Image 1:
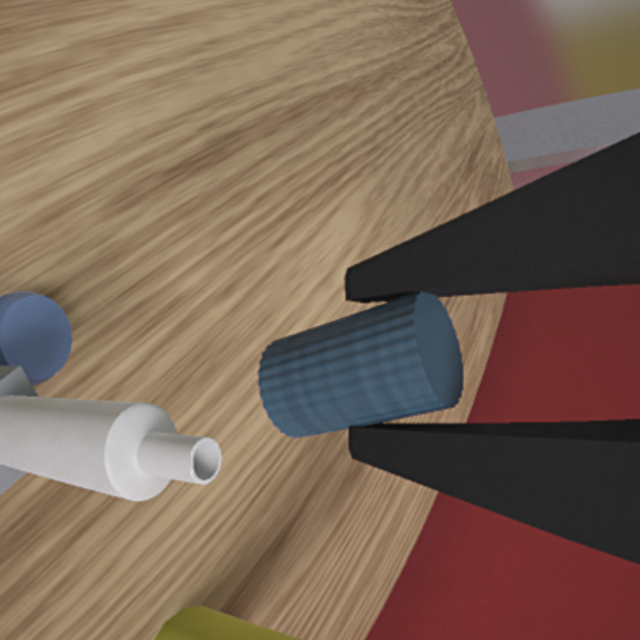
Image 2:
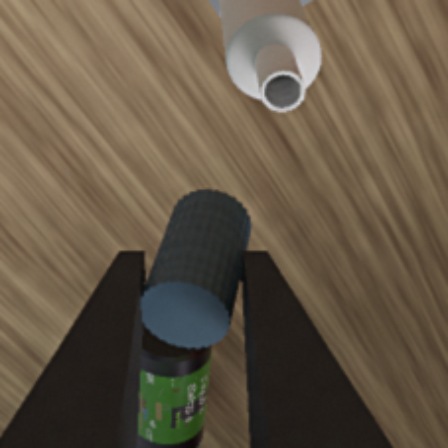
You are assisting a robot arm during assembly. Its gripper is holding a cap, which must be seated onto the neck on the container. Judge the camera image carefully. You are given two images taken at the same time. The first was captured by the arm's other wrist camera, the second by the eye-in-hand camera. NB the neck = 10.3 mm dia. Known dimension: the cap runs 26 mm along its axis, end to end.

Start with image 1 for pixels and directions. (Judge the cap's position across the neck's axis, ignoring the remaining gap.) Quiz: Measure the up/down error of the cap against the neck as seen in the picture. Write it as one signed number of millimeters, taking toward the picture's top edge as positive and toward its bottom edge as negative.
+14.3 mm
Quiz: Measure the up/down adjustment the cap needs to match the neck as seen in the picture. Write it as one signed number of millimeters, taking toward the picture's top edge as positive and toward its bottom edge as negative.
-14.3 mm
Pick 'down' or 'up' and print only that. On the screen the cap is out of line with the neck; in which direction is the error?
up
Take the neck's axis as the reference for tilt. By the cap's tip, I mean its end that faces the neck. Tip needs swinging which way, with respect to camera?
Toward the camera.
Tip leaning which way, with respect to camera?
Away from the camera.
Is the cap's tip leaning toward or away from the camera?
It's leaning away from the camera.
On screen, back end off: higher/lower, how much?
Higher, 11°
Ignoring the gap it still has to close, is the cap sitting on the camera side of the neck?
Yes
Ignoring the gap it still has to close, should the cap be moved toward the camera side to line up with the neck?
No
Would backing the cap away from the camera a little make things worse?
No
